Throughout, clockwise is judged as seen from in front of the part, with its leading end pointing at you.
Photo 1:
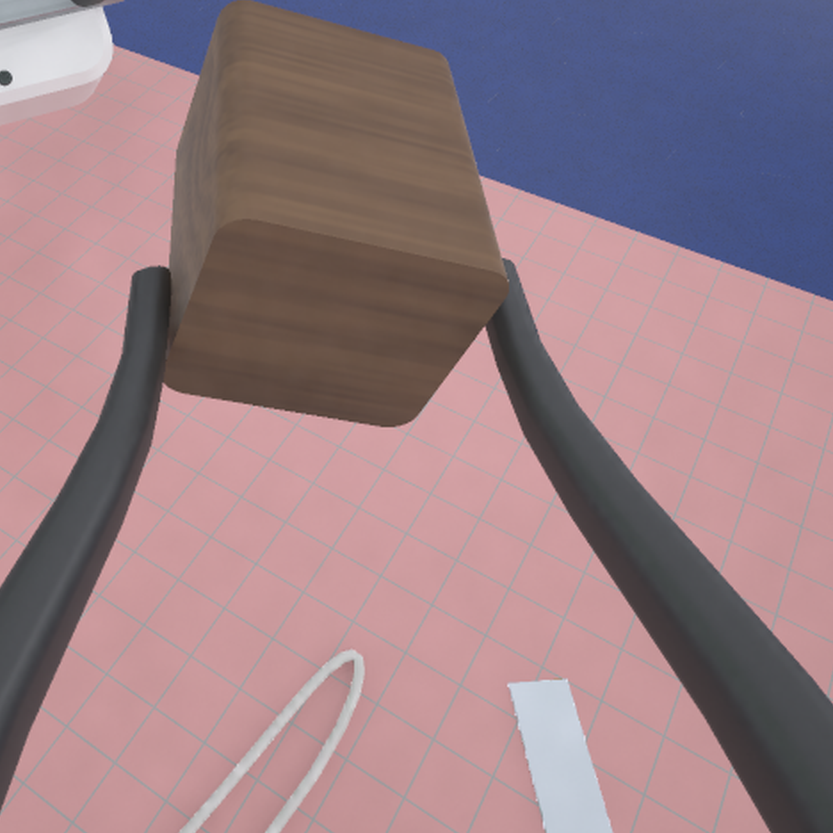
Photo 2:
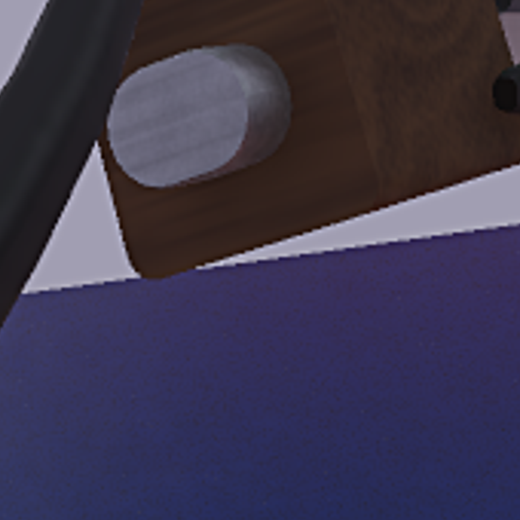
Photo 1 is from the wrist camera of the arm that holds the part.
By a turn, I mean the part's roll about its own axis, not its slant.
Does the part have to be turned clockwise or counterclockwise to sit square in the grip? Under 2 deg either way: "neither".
clockwise

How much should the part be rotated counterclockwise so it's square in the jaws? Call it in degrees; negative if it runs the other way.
-18.7
